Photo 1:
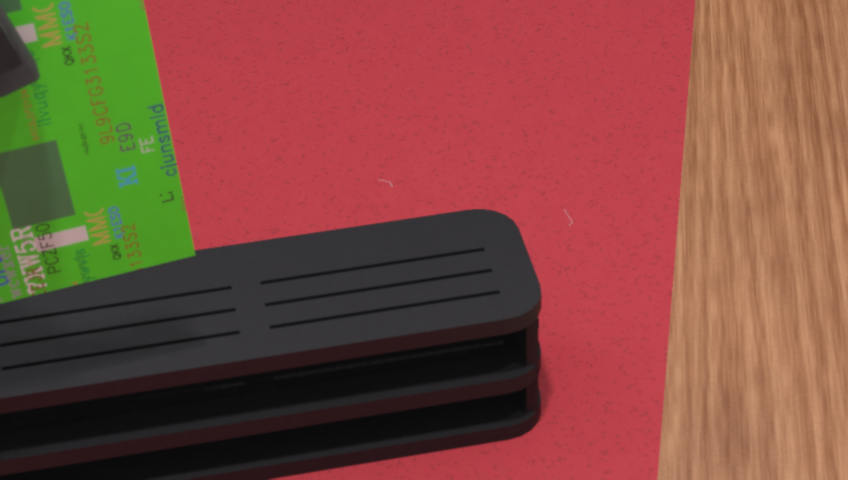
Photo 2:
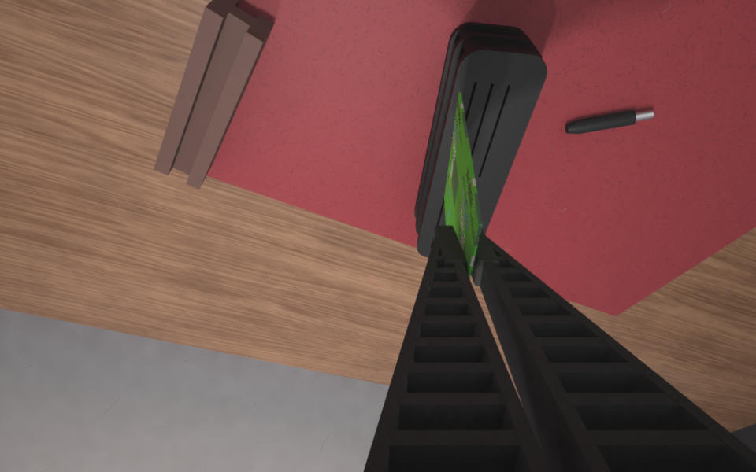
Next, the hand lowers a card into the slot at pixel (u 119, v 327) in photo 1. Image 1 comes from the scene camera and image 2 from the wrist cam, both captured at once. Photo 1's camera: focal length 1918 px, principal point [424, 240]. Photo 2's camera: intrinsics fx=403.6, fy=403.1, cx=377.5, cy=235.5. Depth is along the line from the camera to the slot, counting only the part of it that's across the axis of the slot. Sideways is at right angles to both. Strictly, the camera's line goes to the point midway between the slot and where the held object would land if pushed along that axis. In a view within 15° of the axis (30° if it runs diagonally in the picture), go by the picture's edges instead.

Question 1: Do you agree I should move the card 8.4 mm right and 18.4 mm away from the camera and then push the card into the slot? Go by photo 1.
Not yet. Tilt the card's rear end 3° right and 4° away from the camera, pivoting on its tip. Turn it 5° clockwise, as seen from its rear end. Then make that move, and guide it straight in.
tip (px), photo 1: [72, 285]
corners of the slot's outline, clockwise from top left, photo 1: [5, 342], [231, 308], [231, 311], [5, 346]
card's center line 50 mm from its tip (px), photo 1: [23, 104]
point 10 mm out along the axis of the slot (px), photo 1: [113, 294]
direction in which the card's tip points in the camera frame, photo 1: [0.07, 0.72, 0.69]
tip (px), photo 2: [451, 149]
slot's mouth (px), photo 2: [477, 133]
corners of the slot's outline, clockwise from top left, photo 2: [490, 85], [493, 85], [466, 174], [464, 174]
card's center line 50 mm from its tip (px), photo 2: [458, 218]
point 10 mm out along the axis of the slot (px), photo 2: [480, 144]
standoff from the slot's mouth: 29.7 mm
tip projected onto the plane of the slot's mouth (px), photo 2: [445, 117]
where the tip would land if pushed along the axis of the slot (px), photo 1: [92, 386]
